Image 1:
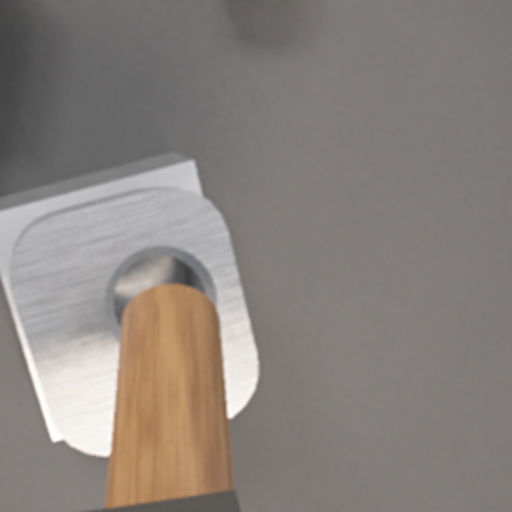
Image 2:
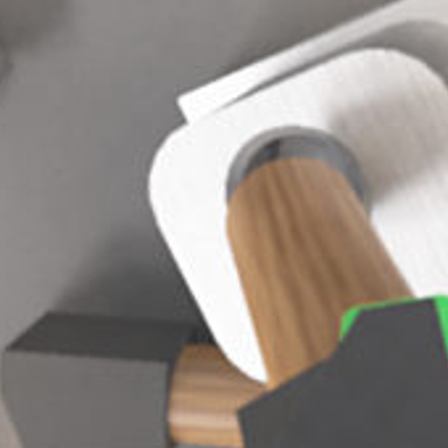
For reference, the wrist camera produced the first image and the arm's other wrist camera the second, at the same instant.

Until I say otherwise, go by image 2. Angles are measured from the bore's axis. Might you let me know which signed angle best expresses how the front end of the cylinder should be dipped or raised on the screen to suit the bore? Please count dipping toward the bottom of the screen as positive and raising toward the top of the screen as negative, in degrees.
+4.6°
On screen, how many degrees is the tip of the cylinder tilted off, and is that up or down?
4.6°, up
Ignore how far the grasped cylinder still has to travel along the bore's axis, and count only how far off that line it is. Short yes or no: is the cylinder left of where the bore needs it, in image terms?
No
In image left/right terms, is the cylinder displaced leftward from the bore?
No
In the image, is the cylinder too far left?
No
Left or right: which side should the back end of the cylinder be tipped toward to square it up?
Left
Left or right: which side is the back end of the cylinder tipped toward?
Right
